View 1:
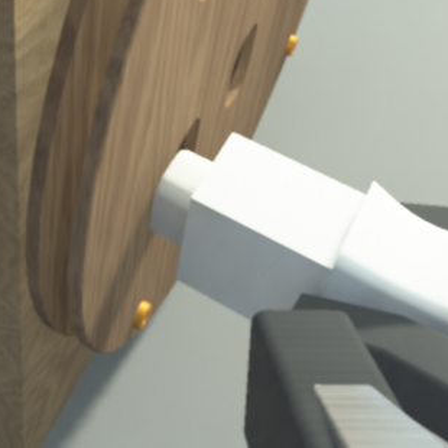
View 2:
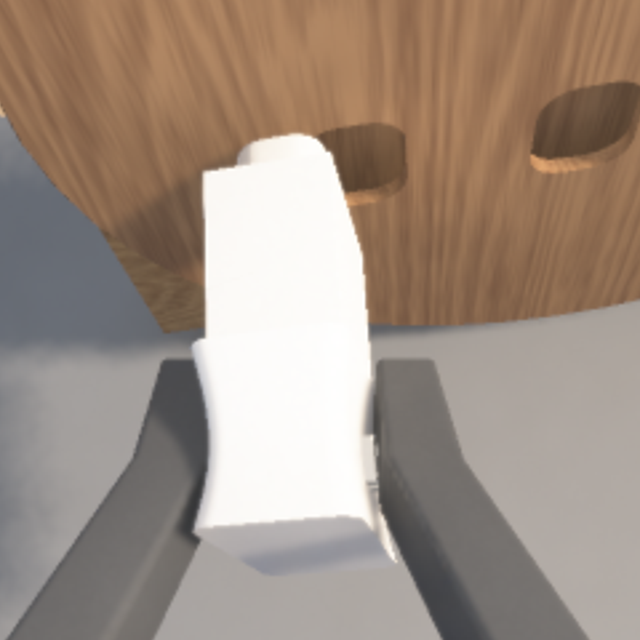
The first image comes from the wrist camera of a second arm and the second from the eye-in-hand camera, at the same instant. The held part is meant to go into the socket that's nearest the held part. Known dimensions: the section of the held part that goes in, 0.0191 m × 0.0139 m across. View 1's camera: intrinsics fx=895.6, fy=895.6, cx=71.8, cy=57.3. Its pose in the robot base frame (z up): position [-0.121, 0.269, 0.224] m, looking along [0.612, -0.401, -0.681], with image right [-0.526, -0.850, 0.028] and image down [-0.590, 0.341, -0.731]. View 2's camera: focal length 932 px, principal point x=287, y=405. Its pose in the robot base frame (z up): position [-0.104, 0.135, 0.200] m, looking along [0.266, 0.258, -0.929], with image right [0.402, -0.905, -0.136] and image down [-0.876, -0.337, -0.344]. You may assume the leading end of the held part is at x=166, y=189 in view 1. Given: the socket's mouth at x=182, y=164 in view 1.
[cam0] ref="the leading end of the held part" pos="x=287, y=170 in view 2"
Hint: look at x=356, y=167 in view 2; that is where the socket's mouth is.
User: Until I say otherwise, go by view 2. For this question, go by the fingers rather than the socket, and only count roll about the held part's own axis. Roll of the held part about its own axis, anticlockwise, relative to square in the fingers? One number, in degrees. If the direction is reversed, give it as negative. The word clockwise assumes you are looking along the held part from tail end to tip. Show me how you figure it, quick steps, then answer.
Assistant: Across its tip, its midline runs from x=247, y=176 to x=328, y=163
Square in the fingers, that would run from x=246, y=172 to x=328, y=168
So it's rolled about 12° anticlockwise
Final answer: +12
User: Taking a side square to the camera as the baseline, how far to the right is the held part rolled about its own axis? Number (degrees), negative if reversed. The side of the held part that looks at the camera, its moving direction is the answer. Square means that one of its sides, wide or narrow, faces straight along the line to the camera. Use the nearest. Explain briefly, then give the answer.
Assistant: Across its tip, its midline runs from x=247, y=176 to x=328, y=163
Square to the camera, that would run from x=246, y=172 to x=328, y=168
So it's rolled about 11° to the left
Final answer: -11
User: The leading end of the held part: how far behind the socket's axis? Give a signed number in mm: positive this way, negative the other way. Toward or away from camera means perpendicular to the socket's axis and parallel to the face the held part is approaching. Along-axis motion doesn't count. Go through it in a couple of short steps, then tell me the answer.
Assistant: View 2: tip at x=287, y=170, socket at x=356, y=167
View 1: tip at x=166, y=189, socket at x=182, y=164
Let g be the gap along the axis, d the offset away from view 2's camera, and s the offset to the right in view 2
s ≈ -11.0 mm
In view 2 it looks -1.4 mm out along the axis: 0.82 g + 0.57 d + 0.02 s = -1.4
In view 1 it looks 6.2 mm across the axis (down is positive): 0.66 d - 0.75 s = 6.2
Solving: g = 0.7 mm, d = -3.1 mm
Final answer: -3.1
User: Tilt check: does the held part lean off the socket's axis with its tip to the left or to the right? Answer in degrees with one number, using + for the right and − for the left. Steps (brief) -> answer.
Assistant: Tip at x=287, y=170
50 mm back along its center line: x=302, y=473
If it were straight, that would be at x=321, y=468
The difference has a component of 20.1 px to the left
At about 7.06 px/mm, that's 20.1 / 7.06 = 2.8 mm
Its tail end leans asin(2.8 / 50) = 3° that way, so its tip points to the right
Final answer: +3
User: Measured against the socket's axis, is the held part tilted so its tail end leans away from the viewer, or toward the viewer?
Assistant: away
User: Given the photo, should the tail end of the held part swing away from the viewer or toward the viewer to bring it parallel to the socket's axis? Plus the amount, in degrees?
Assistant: toward, 2 degrees
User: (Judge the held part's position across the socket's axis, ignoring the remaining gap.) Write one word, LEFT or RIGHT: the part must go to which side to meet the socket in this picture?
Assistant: RIGHT
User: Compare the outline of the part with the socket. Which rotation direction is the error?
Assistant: Counterclockwise
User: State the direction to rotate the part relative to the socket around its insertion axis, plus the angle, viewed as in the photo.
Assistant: clockwise, 5°
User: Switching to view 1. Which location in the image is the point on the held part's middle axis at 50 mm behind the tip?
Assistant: x=396, y=307
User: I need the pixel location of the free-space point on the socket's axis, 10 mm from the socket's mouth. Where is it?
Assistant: x=224, y=182
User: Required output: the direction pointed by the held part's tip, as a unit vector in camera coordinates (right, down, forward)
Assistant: [-0.85, -0.40, 0.35]
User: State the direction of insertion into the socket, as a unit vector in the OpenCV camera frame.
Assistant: [-0.88, -0.35, 0.33]
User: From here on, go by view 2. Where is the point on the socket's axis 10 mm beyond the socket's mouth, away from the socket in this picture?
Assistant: x=363, y=220
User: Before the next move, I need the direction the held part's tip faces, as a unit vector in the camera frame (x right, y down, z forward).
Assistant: [-0.04, -0.95, 0.32]
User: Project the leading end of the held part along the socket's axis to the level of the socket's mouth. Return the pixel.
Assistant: x=287, y=166
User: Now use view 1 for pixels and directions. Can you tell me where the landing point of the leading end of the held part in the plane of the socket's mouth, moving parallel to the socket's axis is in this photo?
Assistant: x=163, y=188
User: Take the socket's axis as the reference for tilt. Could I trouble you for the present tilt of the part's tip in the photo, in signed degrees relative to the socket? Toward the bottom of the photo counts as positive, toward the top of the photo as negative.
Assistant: -4°
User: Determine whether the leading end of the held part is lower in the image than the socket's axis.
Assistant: yes
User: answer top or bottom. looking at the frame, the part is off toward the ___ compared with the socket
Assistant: bottom
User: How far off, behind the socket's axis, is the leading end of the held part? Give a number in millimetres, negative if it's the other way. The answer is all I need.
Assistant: -9.5
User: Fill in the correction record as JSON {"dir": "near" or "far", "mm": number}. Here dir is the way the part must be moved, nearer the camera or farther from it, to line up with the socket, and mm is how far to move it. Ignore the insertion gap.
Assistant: {"dir": "far", "mm": 9.5}
